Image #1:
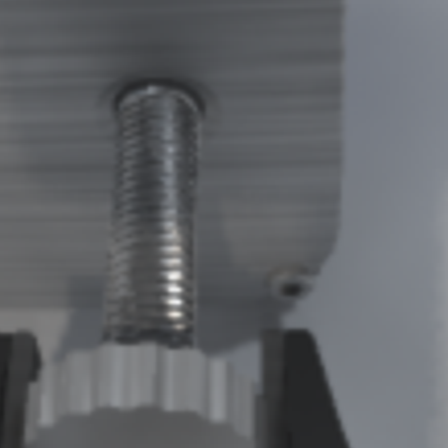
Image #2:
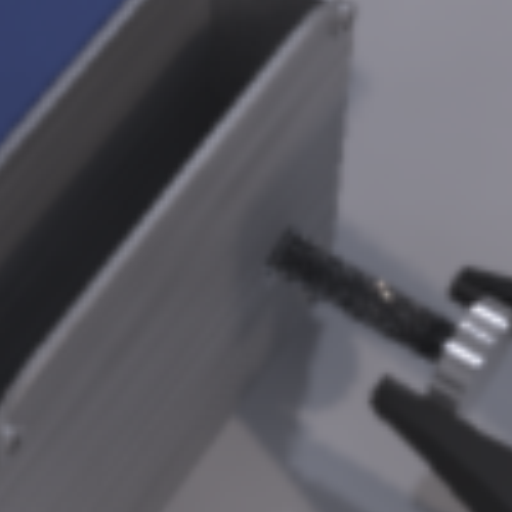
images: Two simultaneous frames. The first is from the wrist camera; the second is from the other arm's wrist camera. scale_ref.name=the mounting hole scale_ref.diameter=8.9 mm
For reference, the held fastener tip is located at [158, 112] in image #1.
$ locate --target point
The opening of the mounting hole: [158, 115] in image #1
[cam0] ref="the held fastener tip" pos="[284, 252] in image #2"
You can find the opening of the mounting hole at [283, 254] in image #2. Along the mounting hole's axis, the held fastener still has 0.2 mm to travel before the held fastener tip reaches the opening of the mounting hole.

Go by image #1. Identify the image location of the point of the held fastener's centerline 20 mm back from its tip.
[150, 286]

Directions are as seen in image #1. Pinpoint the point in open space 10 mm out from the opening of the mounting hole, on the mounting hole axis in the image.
[155, 198]

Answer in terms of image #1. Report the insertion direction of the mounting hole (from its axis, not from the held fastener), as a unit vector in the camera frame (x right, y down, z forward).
[-0.06, -0.67, 0.74]

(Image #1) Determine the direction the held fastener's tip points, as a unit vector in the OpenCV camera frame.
[-0.04, -0.67, 0.74]

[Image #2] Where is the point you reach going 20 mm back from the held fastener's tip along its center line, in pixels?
[392, 313]

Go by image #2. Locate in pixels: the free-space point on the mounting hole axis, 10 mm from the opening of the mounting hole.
[336, 283]

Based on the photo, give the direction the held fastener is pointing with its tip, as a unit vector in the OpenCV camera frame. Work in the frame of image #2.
[-0.82, -0.49, 0.28]

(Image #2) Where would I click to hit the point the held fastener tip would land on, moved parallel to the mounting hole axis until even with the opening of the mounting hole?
[283, 251]

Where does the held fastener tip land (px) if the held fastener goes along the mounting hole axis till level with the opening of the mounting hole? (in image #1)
[158, 110]

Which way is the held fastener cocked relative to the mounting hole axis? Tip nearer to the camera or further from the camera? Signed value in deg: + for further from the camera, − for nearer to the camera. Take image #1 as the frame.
0

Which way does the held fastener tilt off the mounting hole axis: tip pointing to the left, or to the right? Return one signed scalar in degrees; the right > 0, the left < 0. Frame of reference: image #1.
1
